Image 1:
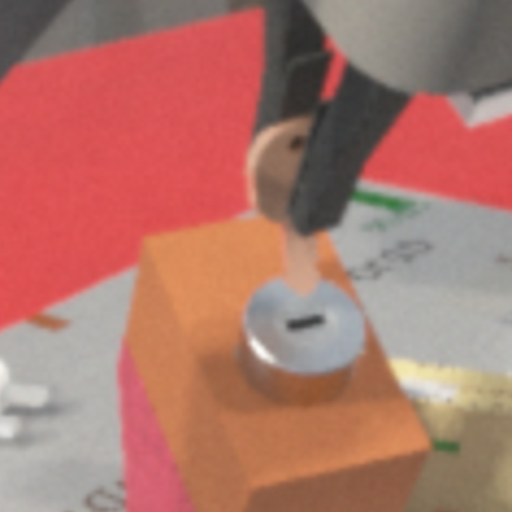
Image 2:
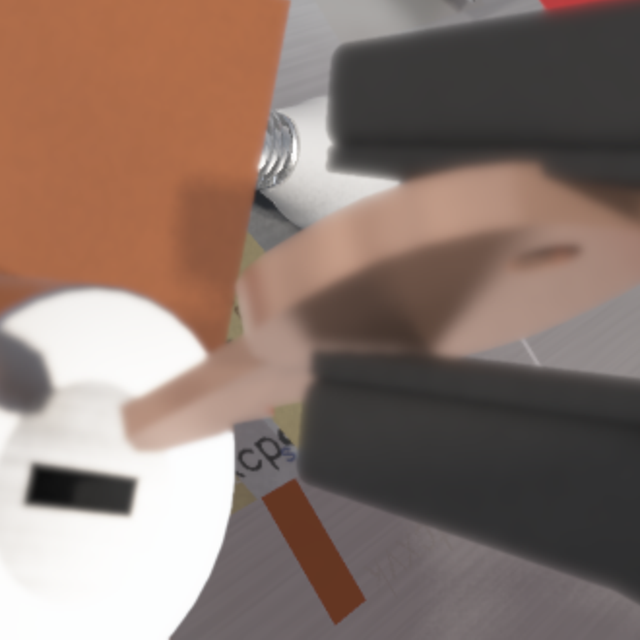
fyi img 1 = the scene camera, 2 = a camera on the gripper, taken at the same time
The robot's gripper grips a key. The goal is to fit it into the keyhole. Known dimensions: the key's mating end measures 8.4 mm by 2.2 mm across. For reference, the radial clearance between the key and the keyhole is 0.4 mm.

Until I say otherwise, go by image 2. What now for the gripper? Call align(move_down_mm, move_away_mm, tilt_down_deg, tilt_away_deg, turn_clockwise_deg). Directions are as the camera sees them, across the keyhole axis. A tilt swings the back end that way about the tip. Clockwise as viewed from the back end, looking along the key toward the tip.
align(4.2, -0.2, 23, 8, 8)
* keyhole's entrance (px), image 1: (306, 322)
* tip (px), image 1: (305, 292)
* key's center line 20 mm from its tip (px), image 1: (298, 208)
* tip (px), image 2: (150, 436)
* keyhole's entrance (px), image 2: (82, 491)
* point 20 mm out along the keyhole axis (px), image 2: (294, 541)
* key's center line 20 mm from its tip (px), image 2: (350, 329)
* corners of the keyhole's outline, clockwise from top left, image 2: (30, 460), (141, 475), (132, 520), (20, 507)
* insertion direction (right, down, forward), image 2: [-0.73, 0.02, 0.69]
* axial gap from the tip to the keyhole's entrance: 5.1 mm
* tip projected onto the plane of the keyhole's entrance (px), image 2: (100, 427)
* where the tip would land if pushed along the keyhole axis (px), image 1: (300, 307)
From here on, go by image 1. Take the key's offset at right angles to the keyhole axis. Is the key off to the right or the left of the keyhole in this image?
The left
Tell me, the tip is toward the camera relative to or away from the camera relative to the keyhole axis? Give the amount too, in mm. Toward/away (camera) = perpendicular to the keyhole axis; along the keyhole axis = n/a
away, 3.6 mm
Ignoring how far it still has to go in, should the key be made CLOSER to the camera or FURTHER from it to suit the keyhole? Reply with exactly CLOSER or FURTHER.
CLOSER
